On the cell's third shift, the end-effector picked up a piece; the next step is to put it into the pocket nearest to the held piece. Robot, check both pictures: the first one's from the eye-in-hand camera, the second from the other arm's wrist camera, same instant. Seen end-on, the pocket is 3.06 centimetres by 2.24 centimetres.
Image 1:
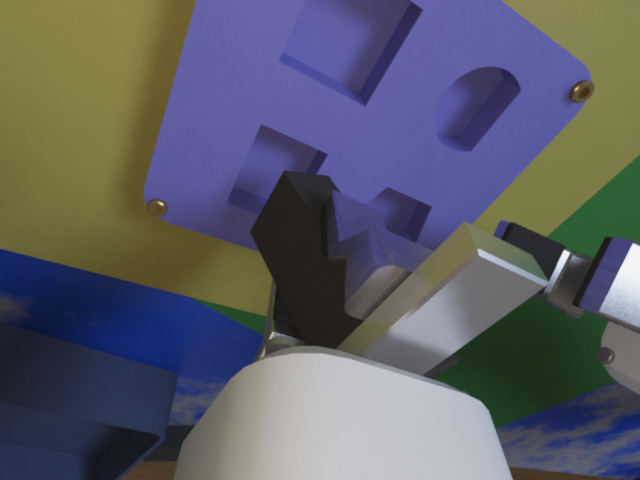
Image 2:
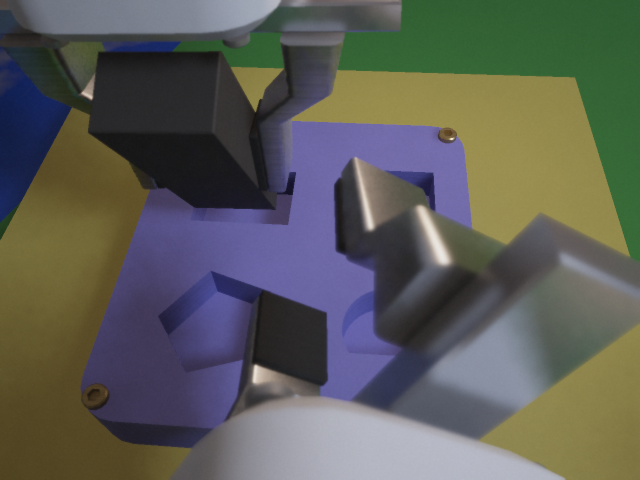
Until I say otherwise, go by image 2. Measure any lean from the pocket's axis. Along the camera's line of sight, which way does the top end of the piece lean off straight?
Toward the camera
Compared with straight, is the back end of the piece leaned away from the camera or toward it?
Toward the camera
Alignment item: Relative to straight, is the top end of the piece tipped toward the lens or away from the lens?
The top end is tipped 25° toward the lens.
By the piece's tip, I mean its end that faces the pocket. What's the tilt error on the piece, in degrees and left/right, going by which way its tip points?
11° right
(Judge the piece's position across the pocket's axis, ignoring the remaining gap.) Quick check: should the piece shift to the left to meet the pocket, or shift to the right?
It should shift to the right.
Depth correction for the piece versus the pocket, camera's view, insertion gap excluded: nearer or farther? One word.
farther
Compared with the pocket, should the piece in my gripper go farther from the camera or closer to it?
It should go farther from the camera.
